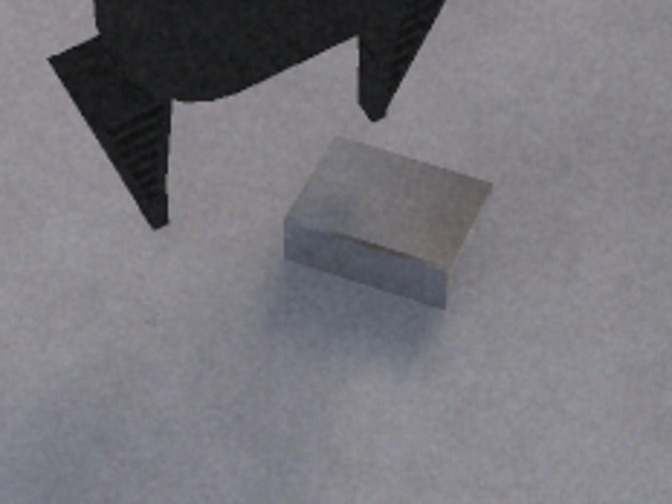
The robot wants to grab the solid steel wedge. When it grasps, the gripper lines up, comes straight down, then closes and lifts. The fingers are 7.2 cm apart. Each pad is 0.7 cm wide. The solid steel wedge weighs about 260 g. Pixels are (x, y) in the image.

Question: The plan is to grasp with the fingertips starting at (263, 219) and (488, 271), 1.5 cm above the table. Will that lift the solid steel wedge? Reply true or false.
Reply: true
